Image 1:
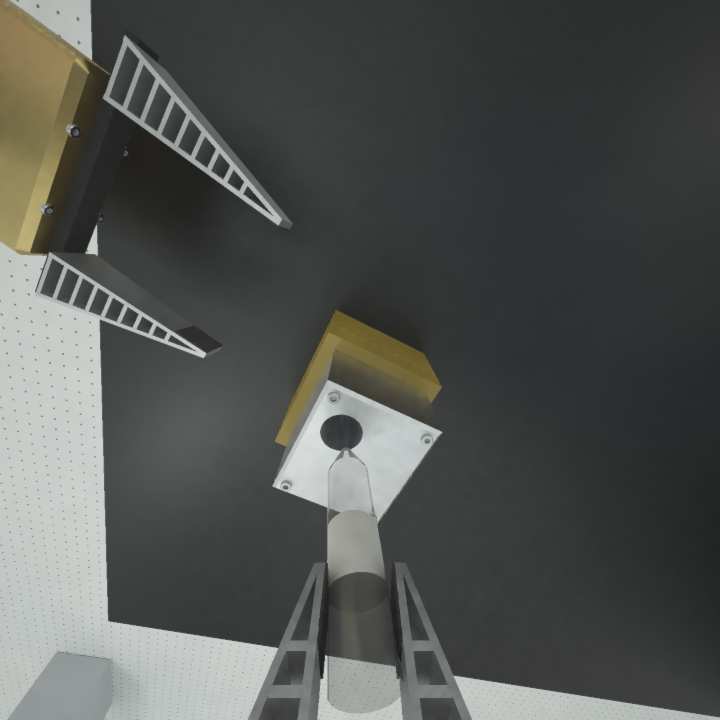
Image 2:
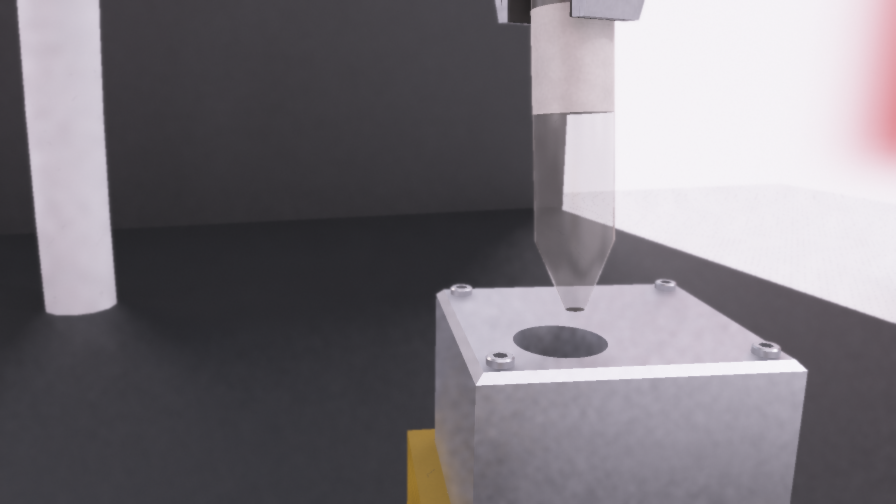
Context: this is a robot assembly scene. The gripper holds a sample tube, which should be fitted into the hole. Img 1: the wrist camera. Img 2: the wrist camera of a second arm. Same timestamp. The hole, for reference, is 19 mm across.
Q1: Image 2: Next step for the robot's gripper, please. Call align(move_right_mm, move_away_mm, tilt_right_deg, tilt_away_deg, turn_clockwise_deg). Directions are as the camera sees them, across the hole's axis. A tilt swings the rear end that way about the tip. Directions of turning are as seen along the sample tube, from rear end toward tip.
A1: align(-2.7, -5.7, 4, -4, 0)
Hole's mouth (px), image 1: (341, 433)
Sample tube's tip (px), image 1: (345, 451)
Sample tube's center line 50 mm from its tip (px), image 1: (354, 558)
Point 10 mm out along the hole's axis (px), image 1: (340, 446)
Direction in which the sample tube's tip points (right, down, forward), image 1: [-0.09, -0.37, 0.93]
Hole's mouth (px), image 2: (560, 340)
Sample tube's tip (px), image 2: (574, 309)
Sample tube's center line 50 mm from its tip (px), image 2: (572, 61)
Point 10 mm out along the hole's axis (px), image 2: (562, 293)
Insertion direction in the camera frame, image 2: [-0.01, 0.97, 0.23]
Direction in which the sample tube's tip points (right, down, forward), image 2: [0.03, 0.99, 0.15]
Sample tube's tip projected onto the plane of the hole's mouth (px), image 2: (573, 332)
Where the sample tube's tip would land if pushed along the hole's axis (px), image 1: (346, 444)
